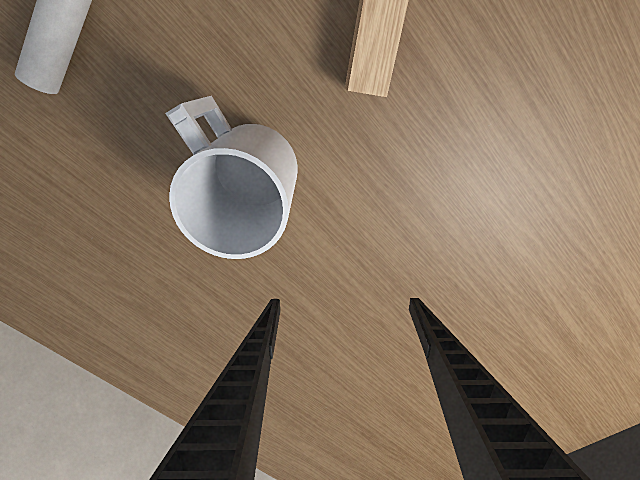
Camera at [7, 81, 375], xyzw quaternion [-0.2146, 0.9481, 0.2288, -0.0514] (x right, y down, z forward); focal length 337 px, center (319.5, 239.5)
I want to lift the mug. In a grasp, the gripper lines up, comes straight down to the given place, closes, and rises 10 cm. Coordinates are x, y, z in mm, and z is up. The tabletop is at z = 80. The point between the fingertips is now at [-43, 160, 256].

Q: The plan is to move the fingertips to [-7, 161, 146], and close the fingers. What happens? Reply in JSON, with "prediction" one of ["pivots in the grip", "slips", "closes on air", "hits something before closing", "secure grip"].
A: {"prediction": "secure grip"}
